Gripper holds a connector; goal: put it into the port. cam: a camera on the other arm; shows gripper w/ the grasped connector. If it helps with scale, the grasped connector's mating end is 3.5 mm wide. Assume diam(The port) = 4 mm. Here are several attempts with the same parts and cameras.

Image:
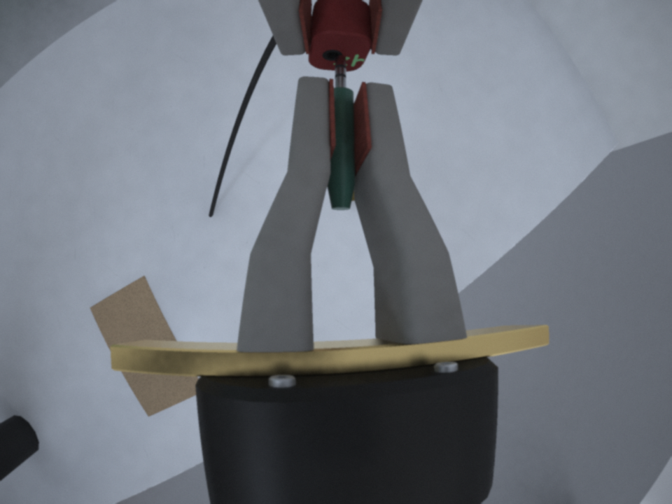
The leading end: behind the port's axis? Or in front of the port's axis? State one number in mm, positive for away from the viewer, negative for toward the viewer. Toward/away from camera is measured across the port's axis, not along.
0.5

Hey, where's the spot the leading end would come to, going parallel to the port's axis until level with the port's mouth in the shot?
(340, 56)

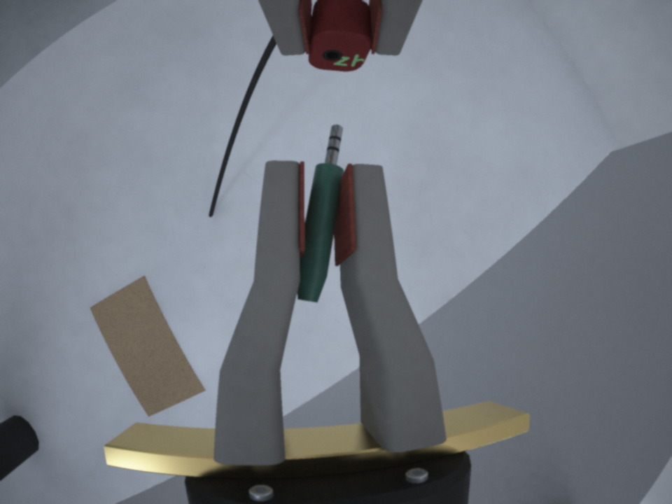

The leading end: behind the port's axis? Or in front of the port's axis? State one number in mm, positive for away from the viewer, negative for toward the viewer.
-0.4

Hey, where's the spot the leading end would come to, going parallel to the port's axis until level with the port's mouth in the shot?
(337, 54)

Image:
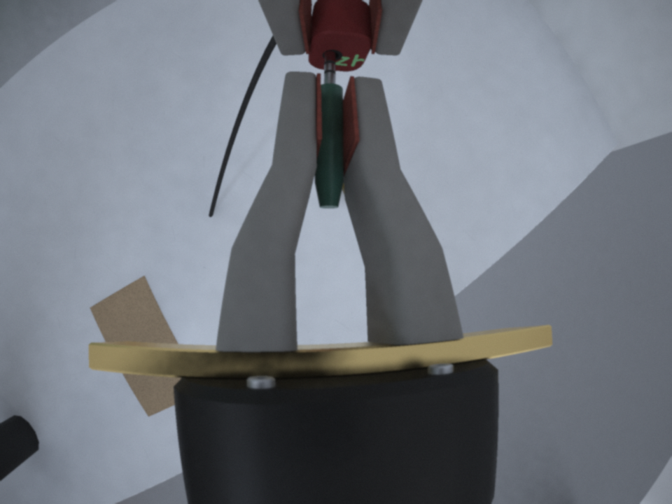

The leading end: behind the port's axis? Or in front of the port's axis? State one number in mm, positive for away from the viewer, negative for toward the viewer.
-1.6

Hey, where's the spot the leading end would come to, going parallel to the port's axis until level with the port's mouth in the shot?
(330, 52)

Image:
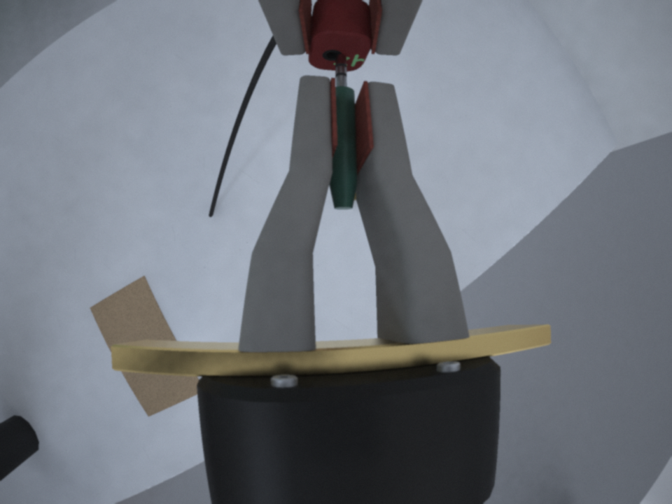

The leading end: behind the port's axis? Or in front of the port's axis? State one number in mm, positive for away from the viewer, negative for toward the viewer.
0.0

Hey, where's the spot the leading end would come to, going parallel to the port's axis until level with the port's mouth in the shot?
(340, 55)
